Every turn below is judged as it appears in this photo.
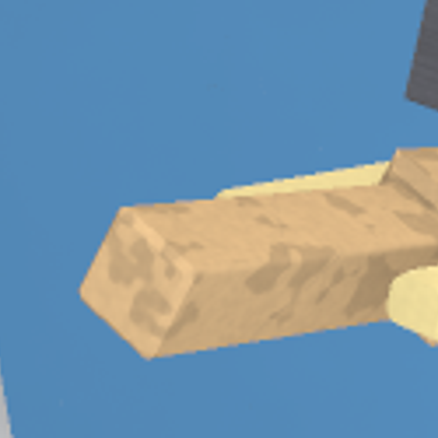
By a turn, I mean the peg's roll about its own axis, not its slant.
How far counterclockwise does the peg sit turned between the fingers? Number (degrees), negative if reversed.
-17.4

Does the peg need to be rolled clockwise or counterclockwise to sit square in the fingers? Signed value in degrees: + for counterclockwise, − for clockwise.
17.4
